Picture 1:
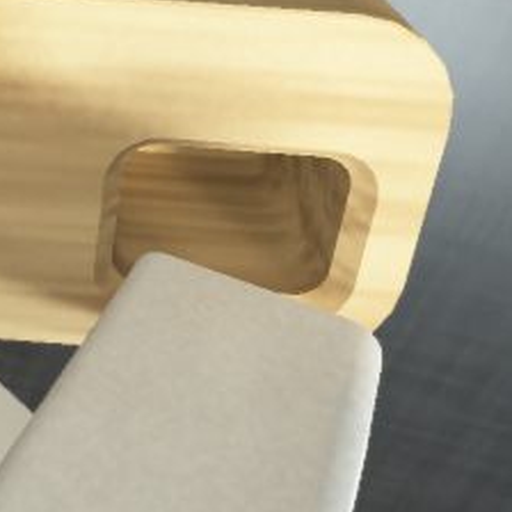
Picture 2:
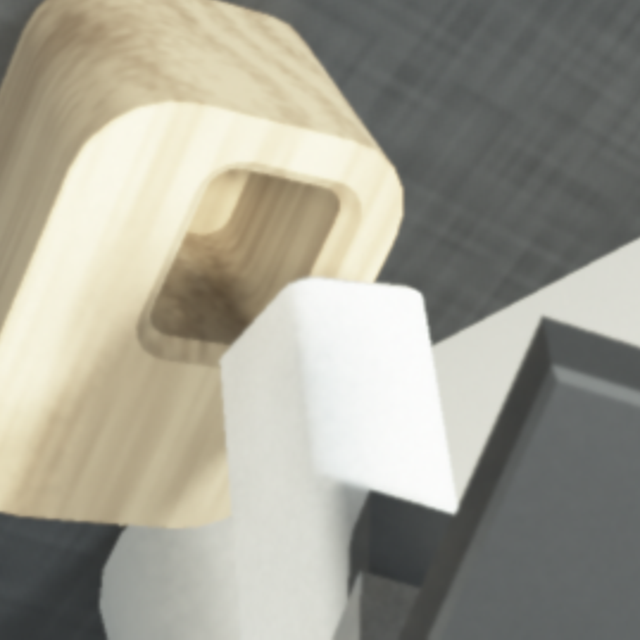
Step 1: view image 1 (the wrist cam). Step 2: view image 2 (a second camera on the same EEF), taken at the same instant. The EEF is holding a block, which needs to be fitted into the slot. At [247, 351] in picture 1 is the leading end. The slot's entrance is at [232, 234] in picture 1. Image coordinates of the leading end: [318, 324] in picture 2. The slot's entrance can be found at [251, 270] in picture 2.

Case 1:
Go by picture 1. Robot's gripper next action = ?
Tilt the block's rear end 27° right and 10° away from the camera, pivoting on its leading end. Twist it 5° clockwise, as seen from its rear end. Move the block 1.7 mm right and 5.2 mm toward the camera. Then push it straight in.

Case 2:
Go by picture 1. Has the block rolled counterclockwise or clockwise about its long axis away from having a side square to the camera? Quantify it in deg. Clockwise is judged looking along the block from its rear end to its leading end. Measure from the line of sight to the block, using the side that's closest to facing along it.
12° counterclockwise
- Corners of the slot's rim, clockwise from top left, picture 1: [128, 153], [364, 170], [329, 311], [109, 294]
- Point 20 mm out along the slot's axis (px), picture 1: [284, 403]
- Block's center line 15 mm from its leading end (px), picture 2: [334, 455]
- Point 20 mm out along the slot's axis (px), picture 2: [303, 379]
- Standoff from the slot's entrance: 9.5 mm
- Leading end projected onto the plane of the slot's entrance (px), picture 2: [293, 276]
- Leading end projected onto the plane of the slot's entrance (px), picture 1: [227, 278]
